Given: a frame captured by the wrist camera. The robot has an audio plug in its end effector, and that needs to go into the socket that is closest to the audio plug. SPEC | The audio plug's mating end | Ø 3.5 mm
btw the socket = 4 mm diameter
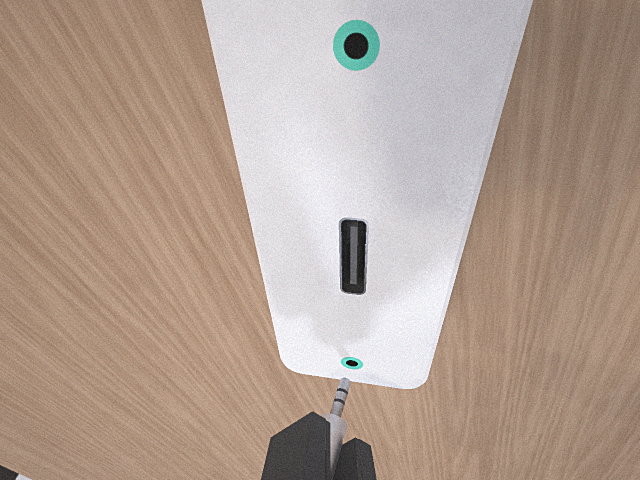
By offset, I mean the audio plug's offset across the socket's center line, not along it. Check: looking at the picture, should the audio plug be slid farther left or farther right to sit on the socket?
Farther right
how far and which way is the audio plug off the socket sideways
1.2 mm left
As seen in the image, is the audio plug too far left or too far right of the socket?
Too far left
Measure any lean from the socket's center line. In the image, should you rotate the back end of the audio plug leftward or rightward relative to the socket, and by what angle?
Rightward, 7°
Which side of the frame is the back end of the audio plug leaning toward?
Left
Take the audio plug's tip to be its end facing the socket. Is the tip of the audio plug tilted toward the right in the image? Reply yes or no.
yes
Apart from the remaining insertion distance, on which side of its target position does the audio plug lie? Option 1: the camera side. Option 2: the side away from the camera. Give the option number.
2
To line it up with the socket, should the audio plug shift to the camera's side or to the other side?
the camera's side
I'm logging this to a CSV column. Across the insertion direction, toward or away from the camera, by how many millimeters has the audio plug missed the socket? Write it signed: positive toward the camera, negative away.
-1.1
